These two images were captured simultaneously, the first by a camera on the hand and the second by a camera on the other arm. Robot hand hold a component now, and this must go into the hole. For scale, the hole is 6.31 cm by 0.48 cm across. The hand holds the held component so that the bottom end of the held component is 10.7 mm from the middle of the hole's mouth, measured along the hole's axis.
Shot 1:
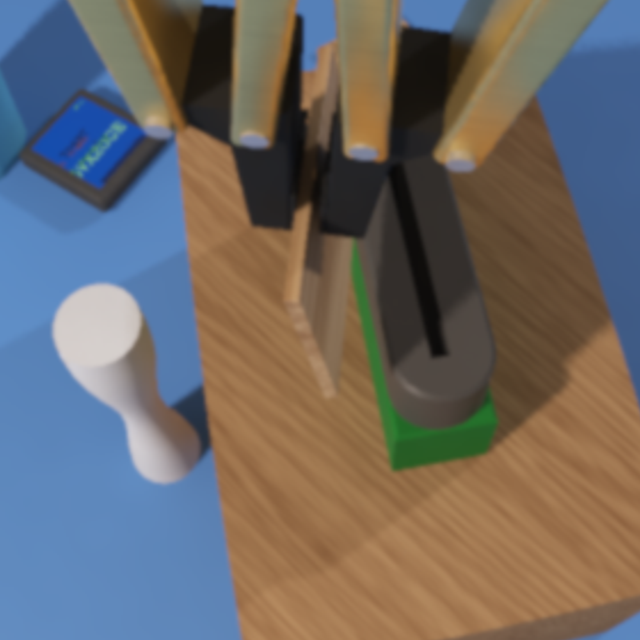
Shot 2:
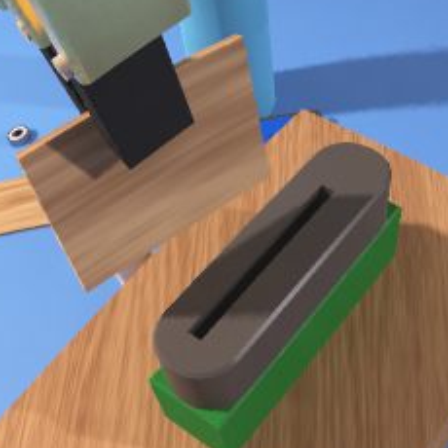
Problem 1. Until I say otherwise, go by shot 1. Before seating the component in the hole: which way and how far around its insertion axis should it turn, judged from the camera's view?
counterclockwise 15°
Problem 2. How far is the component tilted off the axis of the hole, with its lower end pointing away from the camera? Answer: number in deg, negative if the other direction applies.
-1
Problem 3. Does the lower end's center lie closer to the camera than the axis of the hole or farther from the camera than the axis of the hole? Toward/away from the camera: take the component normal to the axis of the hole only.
closer
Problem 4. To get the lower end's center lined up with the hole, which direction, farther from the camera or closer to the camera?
farther
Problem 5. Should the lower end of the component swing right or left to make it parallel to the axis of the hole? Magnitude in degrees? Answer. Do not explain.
left, 8 degrees
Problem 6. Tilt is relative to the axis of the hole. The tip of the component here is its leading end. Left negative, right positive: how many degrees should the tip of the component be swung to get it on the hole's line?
-8°
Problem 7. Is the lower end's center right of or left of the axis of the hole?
left
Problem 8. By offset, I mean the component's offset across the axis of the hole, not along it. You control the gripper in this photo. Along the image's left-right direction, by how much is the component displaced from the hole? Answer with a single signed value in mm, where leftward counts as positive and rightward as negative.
+16.7 mm
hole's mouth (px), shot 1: (414, 244)
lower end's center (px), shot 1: (343, 277)
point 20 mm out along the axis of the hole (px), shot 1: (418, 201)
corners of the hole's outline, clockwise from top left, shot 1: (381, 146), (398, 144), (450, 355), (431, 358)
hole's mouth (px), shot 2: (265, 256)
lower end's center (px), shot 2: (179, 229)
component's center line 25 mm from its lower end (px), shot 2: (155, 159)
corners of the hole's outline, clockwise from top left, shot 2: (321, 184), (334, 191), (200, 340), (187, 331)
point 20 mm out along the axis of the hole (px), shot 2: (260, 210)
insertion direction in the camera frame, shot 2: [0.08, 0.46, 0.88]
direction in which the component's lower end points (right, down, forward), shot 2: [0.16, 0.55, 0.82]
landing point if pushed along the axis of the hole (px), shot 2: (185, 252)
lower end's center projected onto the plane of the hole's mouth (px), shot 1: (344, 297)
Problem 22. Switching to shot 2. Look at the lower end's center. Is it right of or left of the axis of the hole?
left
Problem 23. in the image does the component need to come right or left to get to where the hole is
right
